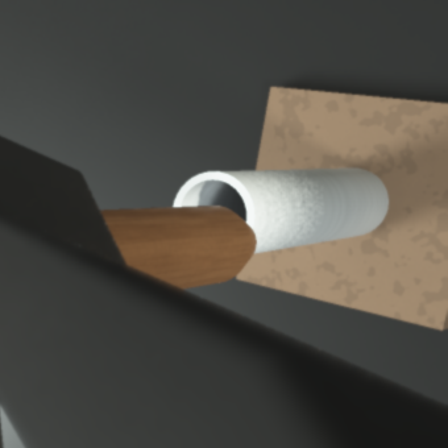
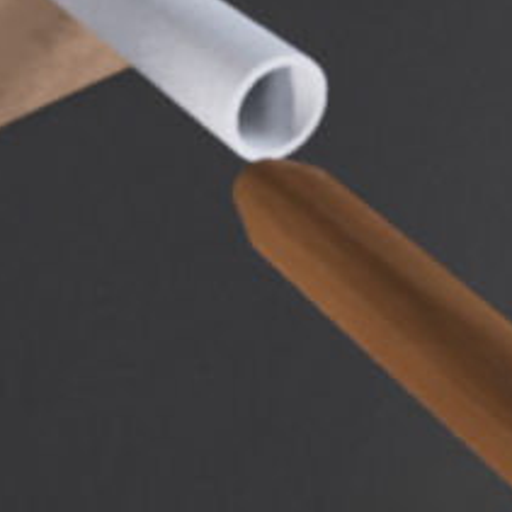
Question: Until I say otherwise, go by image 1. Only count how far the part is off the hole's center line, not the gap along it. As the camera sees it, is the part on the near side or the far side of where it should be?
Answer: the near side
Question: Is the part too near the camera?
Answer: Yes
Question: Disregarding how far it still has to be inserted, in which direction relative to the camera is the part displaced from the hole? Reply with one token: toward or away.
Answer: toward
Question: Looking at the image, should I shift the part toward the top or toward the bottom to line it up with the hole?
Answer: Shift it toward the top of the image.
